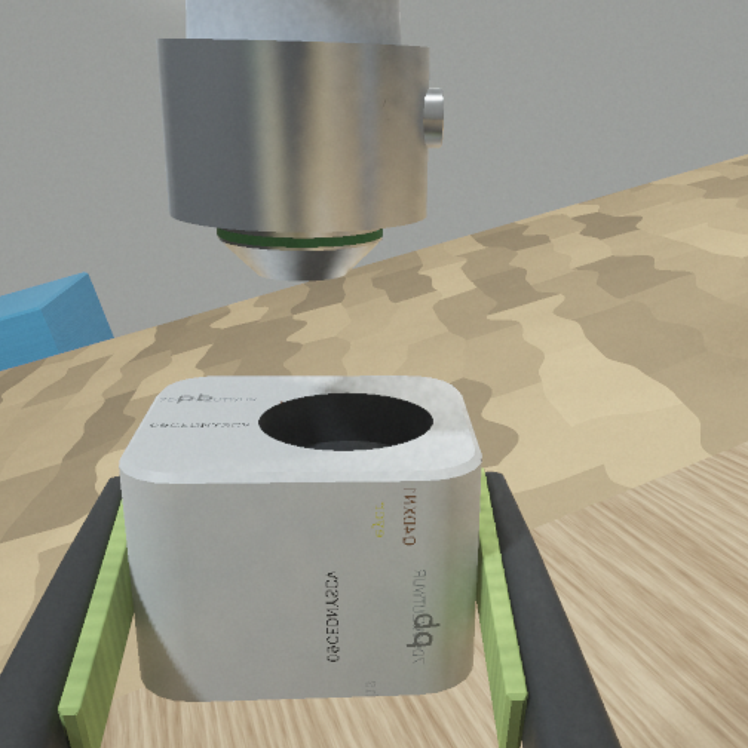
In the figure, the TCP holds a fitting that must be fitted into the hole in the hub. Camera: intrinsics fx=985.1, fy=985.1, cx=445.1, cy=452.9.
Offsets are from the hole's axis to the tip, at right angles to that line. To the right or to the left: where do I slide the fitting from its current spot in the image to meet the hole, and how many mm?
To the right, 5 mm
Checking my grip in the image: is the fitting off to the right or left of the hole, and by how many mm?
Left, 5 mm
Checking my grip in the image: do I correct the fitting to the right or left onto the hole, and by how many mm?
Right, 5 mm
